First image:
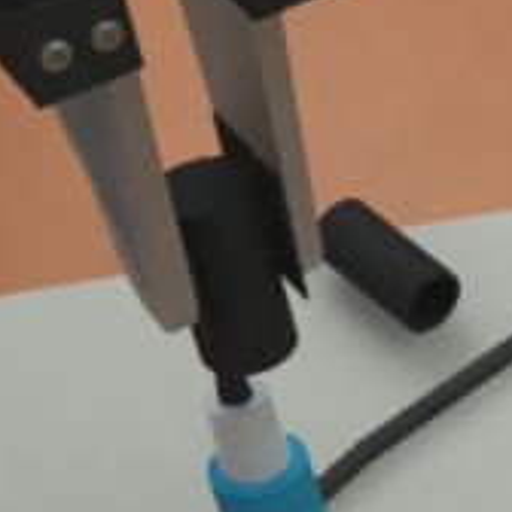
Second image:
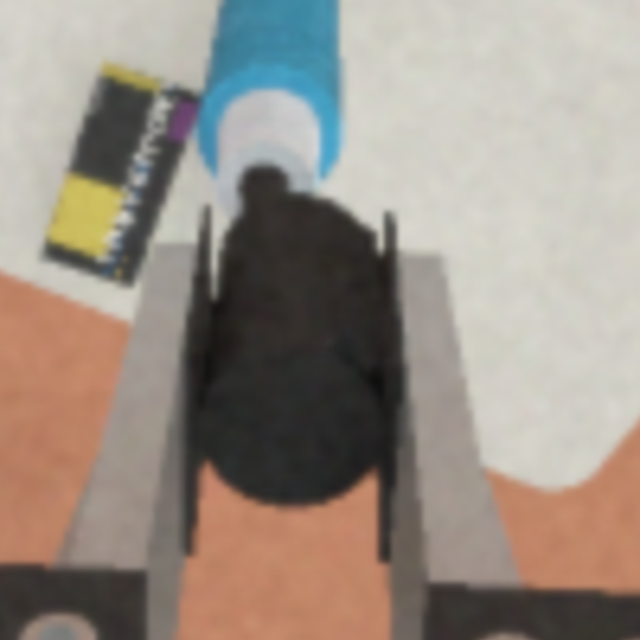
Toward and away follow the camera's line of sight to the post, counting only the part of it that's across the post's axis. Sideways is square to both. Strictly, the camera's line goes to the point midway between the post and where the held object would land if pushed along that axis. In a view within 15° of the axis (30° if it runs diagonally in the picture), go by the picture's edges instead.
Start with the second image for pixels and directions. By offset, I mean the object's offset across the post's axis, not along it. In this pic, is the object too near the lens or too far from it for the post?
Too far
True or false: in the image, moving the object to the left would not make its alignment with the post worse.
True
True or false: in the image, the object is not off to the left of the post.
True
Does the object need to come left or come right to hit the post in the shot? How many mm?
Left, 3.9 mm
